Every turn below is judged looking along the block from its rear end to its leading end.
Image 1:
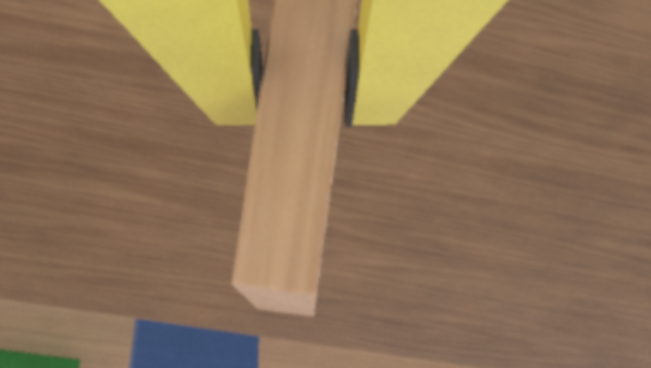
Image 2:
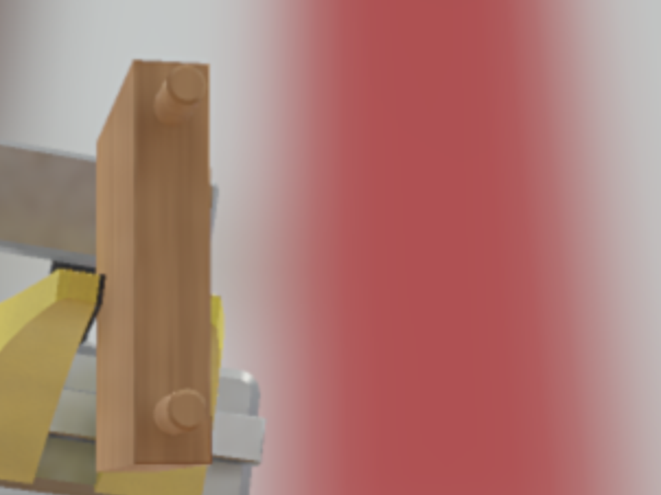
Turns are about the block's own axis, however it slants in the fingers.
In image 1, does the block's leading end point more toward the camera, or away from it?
Away

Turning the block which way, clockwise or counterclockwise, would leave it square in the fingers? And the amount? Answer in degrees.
Counterclockwise, 8°

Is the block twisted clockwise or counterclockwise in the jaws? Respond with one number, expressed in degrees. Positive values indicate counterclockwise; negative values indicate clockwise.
-8
